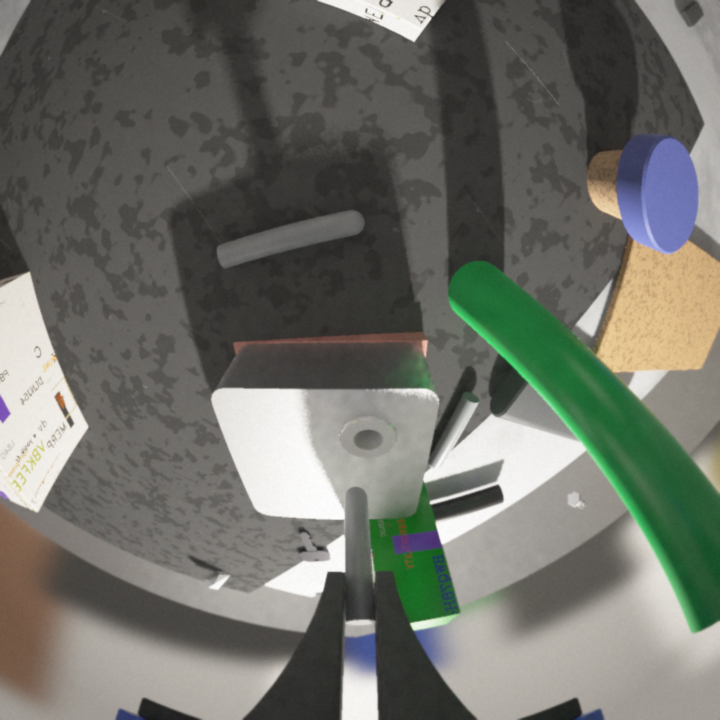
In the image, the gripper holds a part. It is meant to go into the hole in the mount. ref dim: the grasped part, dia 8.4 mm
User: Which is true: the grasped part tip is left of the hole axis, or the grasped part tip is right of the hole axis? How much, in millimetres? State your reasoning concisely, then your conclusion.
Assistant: Tip at [355, 488], hole at [368, 440]
Gap along the axis ≈ 6.6 mm
Pushed straight in, it lands at [355, 474]
Its miss has a component of 12.9 px left
Scale that way ≈ 2.81 px/mm
Offset = 12.9 / 2.81 = 4.6 mm
So: 4.6 mm left
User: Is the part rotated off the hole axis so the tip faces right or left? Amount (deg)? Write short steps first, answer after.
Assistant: Tip at [355, 488]
30 mm back along its center line: [358, 564]
If it were straight, that would be at [354, 564]
The difference has a component of 3.9 px right
At about 3.27 px/mm, that's 3.9 / 3.27 = 1.2 mm
Its tail end leans asin(1.2 / 30) = 2° that way, so its tip points left
So: 2 deg left
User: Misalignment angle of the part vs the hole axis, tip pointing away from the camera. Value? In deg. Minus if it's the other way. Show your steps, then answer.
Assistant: Tip at [355, 488]
30 mm back along its center line: [358, 564]
If it were straight, that would be at [354, 564]
The difference has a component of 0.2 px away from the camera
At about 1.1 px/mm, that's 0.2 / 1.1 = 0.2 mm
Its tail end leans asin(0.2 / 30) = 0° that way
So: 0
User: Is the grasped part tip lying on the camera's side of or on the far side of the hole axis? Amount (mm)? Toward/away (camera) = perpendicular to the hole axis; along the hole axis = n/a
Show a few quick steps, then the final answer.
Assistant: Tip at [355, 488], hole at [368, 440]
Gap along the axis ≈ 6.6 mm
Pushed straight in, it lands at [355, 474]
Its miss has a component of 34.3 px away from the camera
Scale that way ≈ 1.79 px/mm
Offset = 34.3 / 1.79 = 19.2 mm
So: 19.2 mm to the far side
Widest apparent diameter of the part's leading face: 11 px
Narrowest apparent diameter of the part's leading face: 6 px
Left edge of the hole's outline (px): [353, 440]
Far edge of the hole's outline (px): [368, 449]
